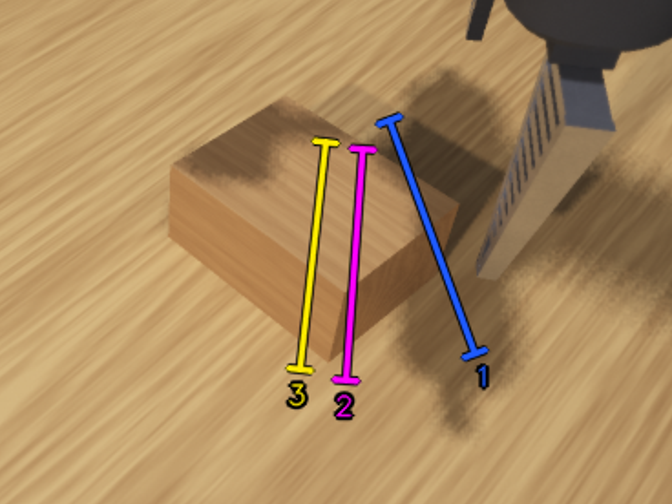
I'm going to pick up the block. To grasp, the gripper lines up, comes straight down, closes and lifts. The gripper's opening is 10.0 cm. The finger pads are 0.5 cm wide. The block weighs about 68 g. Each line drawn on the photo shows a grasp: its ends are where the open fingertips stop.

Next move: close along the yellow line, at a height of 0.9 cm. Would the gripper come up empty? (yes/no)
no
